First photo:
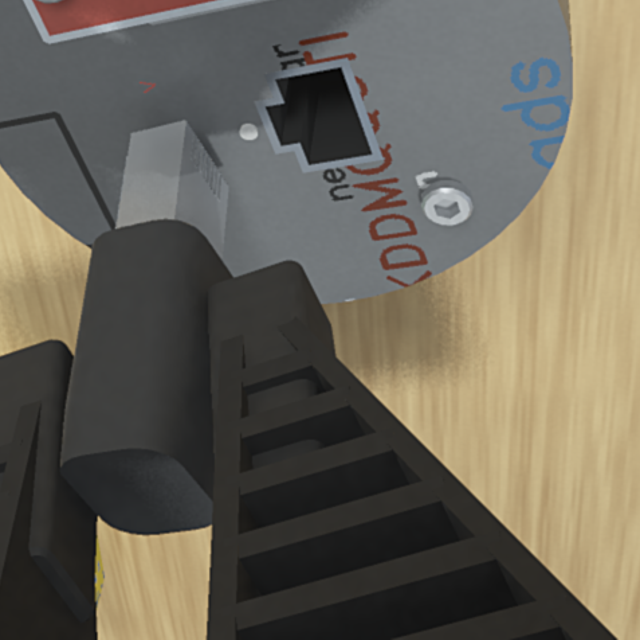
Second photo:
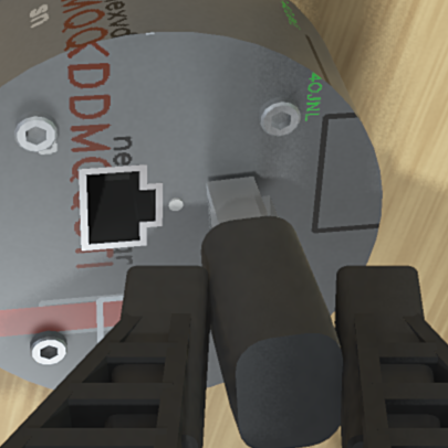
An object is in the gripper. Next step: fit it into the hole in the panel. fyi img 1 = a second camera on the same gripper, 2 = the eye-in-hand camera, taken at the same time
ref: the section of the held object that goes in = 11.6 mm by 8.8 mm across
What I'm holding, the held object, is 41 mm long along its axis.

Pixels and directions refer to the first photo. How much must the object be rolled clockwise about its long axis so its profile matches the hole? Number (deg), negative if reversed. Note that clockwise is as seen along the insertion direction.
4
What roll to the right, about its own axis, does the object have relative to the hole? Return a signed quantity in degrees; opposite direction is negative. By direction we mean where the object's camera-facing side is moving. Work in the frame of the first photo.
-4
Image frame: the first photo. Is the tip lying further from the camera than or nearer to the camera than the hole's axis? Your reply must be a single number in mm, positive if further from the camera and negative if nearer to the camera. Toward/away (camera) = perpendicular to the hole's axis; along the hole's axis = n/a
7.1
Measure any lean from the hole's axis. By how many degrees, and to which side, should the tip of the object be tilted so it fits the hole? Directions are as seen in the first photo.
5° to the right
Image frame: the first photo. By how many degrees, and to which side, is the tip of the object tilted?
5° to the left
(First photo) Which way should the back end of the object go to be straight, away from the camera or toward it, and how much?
Toward the camera, 8 degrees.
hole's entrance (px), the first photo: (324, 117)
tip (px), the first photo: (181, 158)
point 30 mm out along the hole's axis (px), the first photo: (296, 319)
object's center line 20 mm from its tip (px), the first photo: (163, 306)
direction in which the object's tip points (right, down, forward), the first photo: [0.10, -0.75, 0.66]
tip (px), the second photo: (231, 214)
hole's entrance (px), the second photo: (113, 208)
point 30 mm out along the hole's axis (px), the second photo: (136, 360)
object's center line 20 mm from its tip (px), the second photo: (256, 291)
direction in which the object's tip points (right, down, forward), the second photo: [-0.19, -0.42, 0.89]
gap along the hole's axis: 3.2 mm
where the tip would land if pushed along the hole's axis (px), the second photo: (227, 201)
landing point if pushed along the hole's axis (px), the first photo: (185, 140)
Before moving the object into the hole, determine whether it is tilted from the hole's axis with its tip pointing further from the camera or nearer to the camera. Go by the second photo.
further
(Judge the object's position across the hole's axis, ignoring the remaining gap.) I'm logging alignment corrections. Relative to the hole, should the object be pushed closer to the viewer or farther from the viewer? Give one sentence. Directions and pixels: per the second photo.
It should be pushed closer to the viewer.
